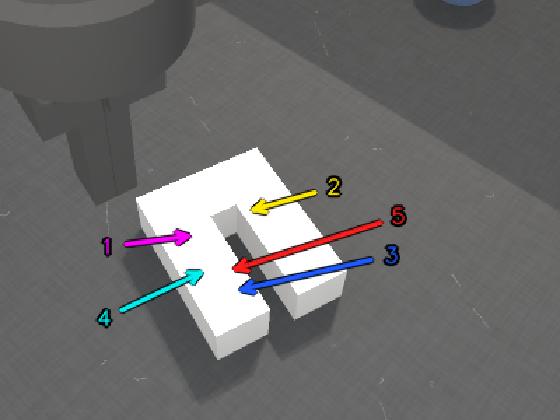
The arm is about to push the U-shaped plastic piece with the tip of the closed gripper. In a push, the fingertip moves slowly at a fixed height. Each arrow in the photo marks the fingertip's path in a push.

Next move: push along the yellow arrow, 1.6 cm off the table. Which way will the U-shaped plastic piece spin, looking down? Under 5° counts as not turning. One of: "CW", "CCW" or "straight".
CCW

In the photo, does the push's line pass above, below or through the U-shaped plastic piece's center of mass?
Above it

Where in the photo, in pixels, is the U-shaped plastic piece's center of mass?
(236, 243)

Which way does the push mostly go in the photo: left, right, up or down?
left

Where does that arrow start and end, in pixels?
From (315, 192) to (253, 209)
